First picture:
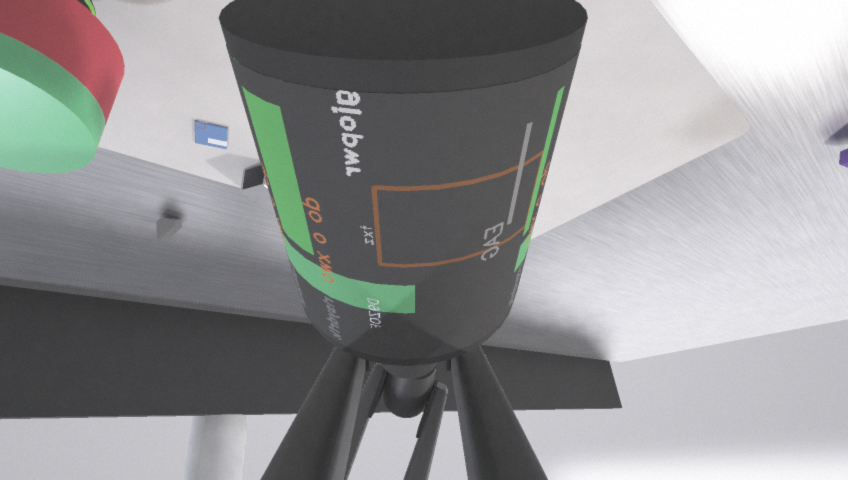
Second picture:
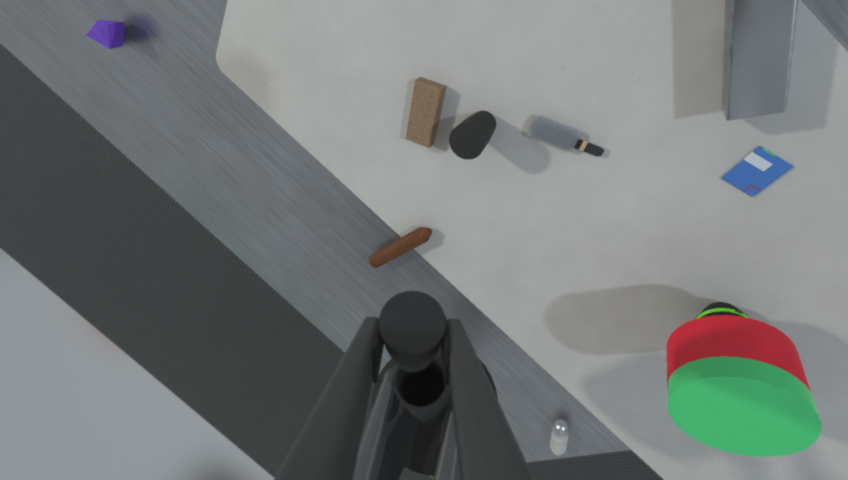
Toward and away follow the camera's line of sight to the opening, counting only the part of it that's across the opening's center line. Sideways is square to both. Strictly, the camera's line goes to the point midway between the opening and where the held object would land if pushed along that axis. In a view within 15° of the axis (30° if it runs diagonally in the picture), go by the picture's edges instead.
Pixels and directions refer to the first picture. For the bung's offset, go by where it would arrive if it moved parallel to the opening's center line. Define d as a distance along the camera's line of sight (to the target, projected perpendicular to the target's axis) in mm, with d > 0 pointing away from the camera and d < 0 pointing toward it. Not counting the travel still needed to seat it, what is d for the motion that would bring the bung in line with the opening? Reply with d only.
-6.2
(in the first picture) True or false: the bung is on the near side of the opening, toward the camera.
False
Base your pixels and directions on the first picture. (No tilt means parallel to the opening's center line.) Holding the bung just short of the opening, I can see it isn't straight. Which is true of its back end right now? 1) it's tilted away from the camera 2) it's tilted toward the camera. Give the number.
1
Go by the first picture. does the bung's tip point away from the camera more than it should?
no
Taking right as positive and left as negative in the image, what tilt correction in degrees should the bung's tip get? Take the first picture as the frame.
-9°
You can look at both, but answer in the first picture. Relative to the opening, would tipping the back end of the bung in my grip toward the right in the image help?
Yes
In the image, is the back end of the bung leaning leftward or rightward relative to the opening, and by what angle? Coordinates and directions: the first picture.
Leftward, 9°
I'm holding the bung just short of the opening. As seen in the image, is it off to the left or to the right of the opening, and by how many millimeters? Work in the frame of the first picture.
To the right, 2.9 mm
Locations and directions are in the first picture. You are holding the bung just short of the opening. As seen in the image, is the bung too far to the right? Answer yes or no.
Yes
